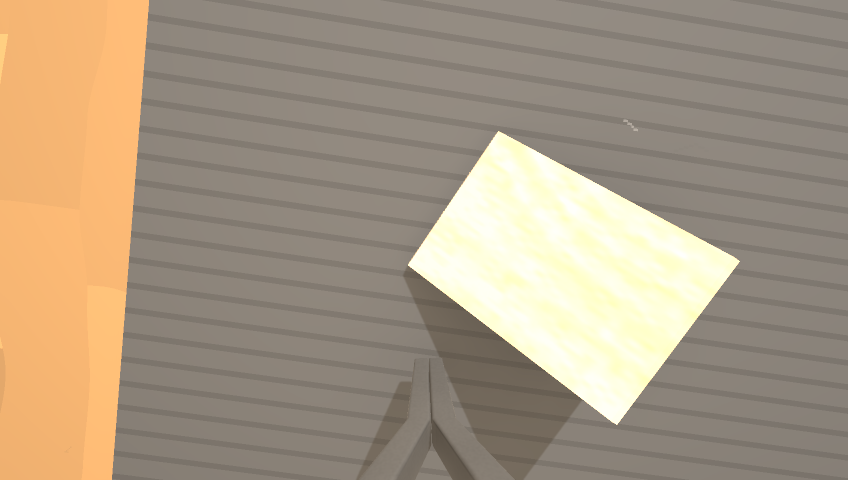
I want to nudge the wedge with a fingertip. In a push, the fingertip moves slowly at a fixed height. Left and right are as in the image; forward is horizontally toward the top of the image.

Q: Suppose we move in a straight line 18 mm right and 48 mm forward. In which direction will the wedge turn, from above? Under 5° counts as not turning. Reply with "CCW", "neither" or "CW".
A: CW
